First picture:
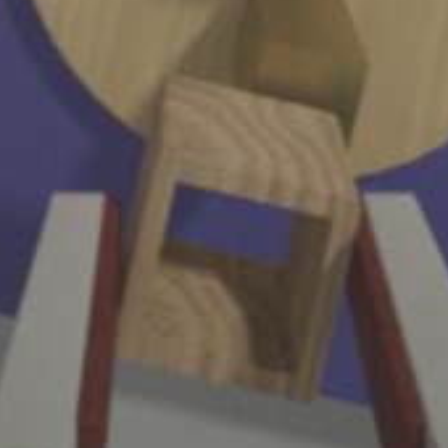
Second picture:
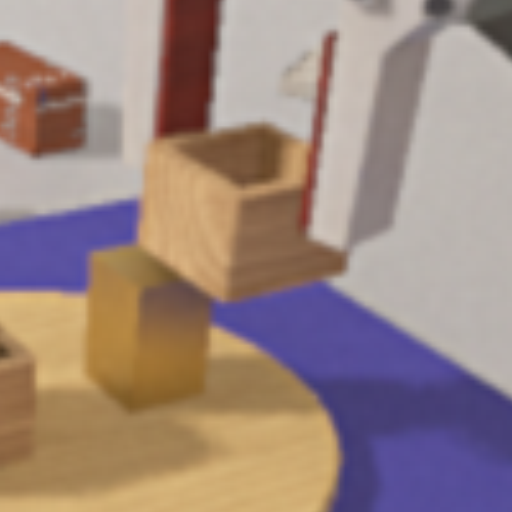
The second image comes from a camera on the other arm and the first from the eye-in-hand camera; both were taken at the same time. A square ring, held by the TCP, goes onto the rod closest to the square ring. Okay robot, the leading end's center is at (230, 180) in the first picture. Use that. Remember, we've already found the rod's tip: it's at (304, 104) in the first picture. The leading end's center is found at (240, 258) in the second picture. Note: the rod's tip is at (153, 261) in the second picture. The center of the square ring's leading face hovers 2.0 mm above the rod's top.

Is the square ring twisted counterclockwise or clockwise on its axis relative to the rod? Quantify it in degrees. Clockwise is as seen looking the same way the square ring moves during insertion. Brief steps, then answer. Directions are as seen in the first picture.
Across its leading end, its midline runs from (142, 159) to (318, 201)
Matched to the rod, that would run from (143, 157) to (318, 203)
So it's rolled about 1° counterclockwise
Answer: Counterclockwise, 1°
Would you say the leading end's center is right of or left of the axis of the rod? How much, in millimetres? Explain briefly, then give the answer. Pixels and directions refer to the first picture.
Leading end at (230, 180), rod at (304, 104)
Gap along the axis ≈ 2.0 mm
Pushed straight on, it lands at (230, 172)
Its miss has a component of 83.9 px left
Scale that way ≈ 5.89 px/mm
Offset = 83.9 / 5.89 = 14.2 mm
Answer: Left, 14.2 mm
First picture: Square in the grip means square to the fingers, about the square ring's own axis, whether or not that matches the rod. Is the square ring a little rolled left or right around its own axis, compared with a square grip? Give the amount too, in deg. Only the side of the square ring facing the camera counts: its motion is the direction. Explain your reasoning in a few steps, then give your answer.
Across its leading end, its midline runs from (142, 159) to (318, 201)
Square in the fingers, that would run from (140, 179) to (321, 181)
So it's rolled about 13° right
Answer: Right, 13°
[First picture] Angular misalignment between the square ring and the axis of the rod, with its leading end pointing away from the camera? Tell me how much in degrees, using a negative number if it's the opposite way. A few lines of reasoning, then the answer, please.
If it were straight, the square ring would be seen about 33° from end-on
It's seen about 33° from end-on
Its back end leans 33 - 33 = 0°
Answer: 0
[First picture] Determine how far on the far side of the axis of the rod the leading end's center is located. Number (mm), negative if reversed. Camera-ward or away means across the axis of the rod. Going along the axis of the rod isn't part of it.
9.6
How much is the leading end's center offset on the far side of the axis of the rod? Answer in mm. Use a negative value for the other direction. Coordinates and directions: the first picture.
9.6
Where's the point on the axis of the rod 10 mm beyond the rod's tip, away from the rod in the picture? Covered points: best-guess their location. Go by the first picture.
(312, 140)
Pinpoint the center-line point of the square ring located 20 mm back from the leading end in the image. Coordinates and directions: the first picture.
(235, 270)
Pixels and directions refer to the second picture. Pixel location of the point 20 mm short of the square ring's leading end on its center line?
(252, 164)
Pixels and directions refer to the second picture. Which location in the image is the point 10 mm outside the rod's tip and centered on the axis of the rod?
(156, 216)
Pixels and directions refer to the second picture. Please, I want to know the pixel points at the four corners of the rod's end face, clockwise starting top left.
(90, 252), (165, 236), (216, 271), (139, 288)
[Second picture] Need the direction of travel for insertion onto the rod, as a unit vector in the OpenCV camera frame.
[-0.03, 0.89, 0.46]
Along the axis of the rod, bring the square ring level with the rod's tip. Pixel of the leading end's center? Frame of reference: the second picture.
(239, 267)
